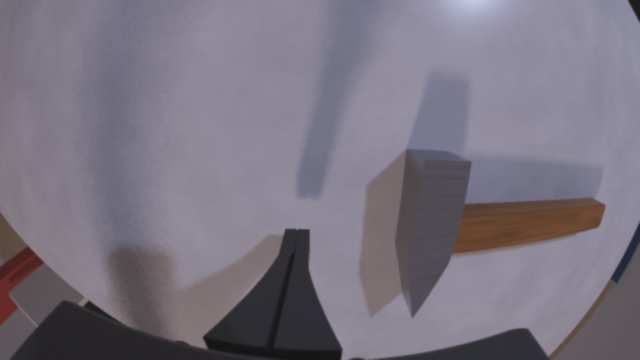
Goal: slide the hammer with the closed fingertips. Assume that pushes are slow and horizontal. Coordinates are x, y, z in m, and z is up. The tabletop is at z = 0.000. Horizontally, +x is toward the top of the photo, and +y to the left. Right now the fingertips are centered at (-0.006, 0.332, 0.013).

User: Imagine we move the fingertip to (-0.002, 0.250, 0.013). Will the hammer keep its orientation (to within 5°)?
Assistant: Yes

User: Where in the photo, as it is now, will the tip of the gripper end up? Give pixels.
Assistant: (459, 223)

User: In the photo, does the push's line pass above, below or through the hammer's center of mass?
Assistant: Through it

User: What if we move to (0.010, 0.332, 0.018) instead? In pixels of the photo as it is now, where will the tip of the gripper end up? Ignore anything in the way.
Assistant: (295, 210)
